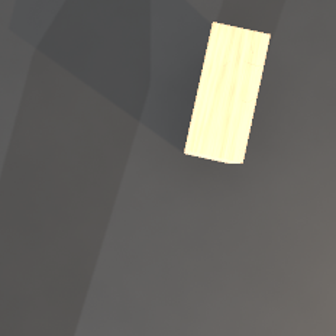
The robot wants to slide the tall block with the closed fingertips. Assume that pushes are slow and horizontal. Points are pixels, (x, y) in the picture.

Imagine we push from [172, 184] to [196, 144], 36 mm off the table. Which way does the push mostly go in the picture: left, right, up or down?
up

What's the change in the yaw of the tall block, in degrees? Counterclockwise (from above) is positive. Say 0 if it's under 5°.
0
